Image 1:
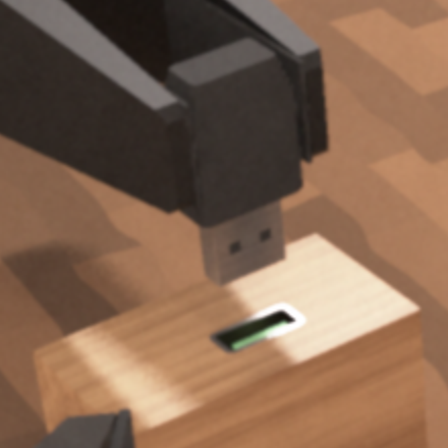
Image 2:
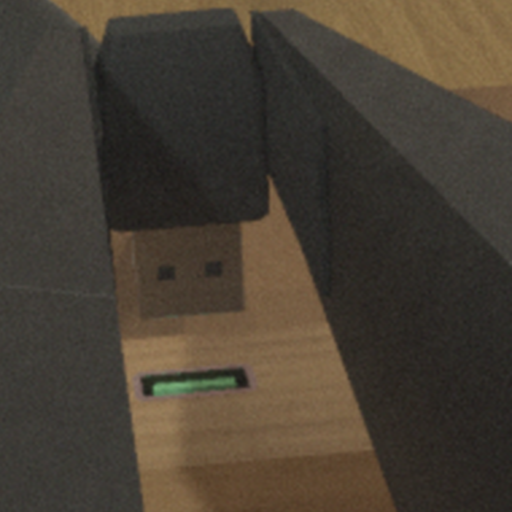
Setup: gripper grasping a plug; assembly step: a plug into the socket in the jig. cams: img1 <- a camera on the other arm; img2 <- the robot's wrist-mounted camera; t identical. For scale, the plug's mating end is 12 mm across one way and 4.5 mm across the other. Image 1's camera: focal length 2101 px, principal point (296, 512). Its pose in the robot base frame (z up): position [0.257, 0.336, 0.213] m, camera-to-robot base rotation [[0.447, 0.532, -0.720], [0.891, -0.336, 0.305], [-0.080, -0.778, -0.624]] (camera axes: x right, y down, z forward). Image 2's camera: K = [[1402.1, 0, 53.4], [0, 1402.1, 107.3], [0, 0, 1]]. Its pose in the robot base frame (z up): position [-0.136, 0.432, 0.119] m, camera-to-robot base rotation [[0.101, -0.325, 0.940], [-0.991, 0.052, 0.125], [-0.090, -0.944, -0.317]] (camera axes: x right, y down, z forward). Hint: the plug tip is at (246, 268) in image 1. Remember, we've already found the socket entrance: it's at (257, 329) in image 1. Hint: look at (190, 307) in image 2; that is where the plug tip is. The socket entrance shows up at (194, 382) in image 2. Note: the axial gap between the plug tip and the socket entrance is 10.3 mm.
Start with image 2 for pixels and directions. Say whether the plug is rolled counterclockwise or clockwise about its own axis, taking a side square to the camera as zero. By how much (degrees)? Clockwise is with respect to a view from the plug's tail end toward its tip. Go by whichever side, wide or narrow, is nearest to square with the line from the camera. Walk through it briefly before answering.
Across its tip, its midline runs from (138, 312) to (243, 303)
Square to the camera, that would run from (137, 310) to (243, 305)
So it's rolled about 4° counterclockwise
Answer: Counterclockwise, 4°
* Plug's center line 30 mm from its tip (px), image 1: (225, 86)
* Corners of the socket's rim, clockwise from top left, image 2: (139, 376), (244, 367), (250, 388), (142, 397)
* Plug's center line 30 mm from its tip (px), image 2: (175, 56)
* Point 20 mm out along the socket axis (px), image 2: (184, 225)
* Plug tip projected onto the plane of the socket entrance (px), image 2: (195, 387)
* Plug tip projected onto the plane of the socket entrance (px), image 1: (252, 325)
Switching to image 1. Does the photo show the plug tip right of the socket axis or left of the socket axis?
Left
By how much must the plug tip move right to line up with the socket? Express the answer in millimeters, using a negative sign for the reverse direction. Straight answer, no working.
0.6
